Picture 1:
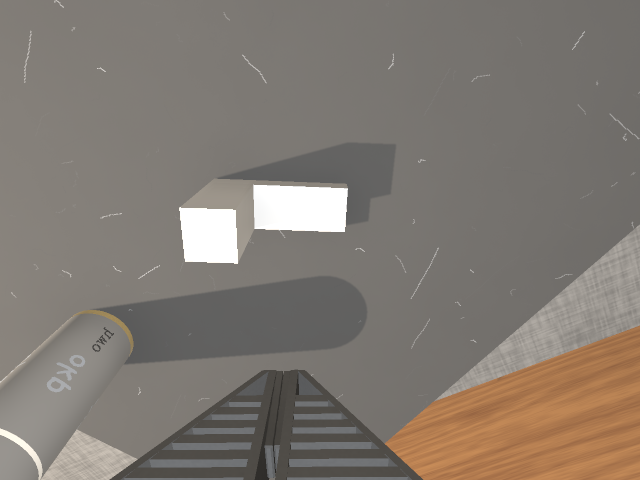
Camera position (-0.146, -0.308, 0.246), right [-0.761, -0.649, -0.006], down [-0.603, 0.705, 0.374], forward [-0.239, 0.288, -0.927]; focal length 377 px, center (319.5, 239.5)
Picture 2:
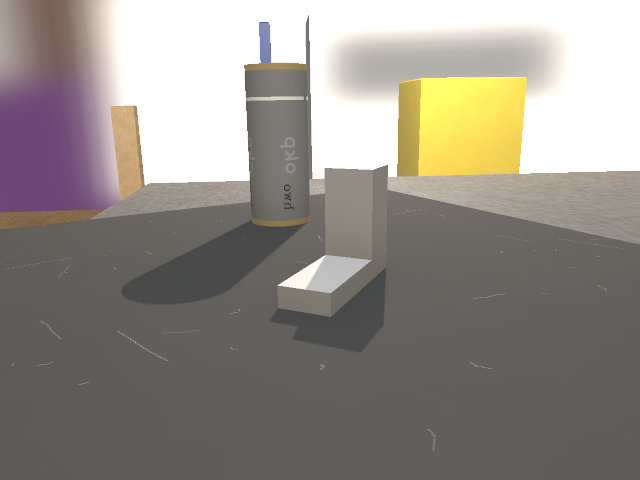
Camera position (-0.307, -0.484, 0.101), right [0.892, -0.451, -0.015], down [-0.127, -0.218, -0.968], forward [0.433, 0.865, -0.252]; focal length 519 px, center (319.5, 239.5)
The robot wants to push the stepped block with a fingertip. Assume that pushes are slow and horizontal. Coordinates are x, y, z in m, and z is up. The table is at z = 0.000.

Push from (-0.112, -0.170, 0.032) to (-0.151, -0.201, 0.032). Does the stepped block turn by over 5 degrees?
Yes
